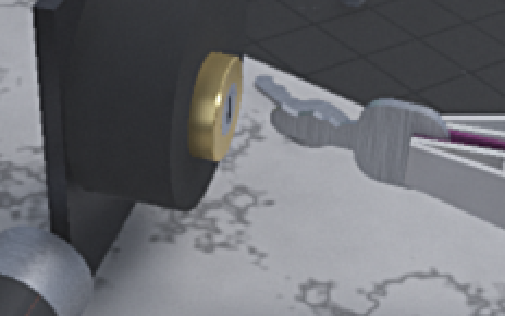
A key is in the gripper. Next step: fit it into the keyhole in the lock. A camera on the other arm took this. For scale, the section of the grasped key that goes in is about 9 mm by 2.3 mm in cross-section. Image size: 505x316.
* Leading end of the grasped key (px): (271, 116)
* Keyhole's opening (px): (229, 109)
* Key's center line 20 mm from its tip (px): (341, 131)
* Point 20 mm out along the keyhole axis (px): (299, 123)
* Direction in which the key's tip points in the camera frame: [-0.94, -0.24, 0.26]
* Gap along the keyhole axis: 12.1 mm
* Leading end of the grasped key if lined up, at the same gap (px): (271, 117)
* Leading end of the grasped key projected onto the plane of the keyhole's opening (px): (228, 108)
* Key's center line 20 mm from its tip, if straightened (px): (342, 130)
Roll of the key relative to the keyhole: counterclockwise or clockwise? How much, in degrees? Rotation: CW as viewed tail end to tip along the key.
Hard to tell from this view: somewhere between 25.0° clockwise and 7.0° counterclockwise. A closer look or another angle would help.
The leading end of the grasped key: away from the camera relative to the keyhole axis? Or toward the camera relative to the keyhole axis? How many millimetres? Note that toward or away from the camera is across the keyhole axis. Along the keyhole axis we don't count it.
Hard to tell from this view: probably between 3.0 mm toward and 9.0 mm away. A closer look or another angle would help.
